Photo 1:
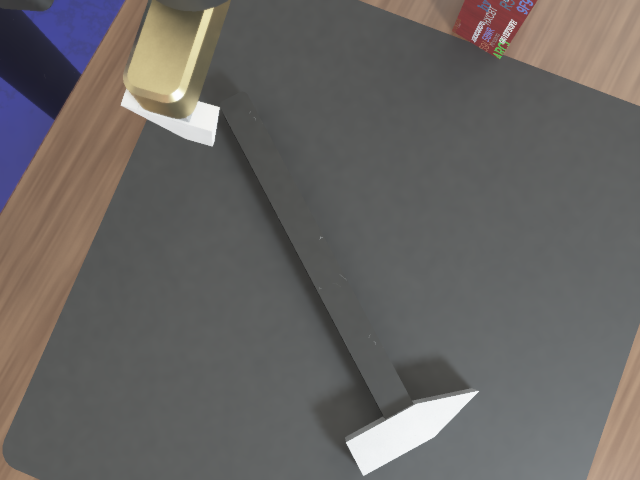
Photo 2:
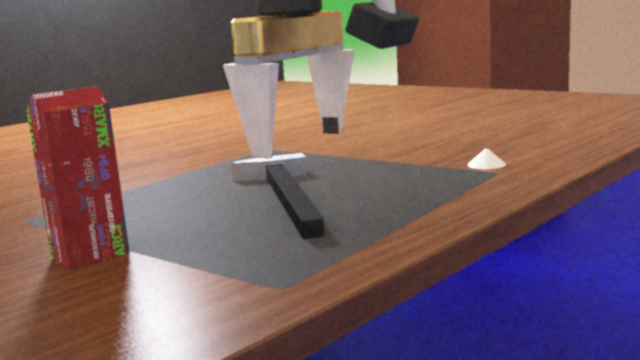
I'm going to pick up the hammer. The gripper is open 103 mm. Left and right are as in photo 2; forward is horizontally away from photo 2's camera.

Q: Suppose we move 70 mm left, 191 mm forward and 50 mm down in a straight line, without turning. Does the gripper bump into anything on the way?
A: No.
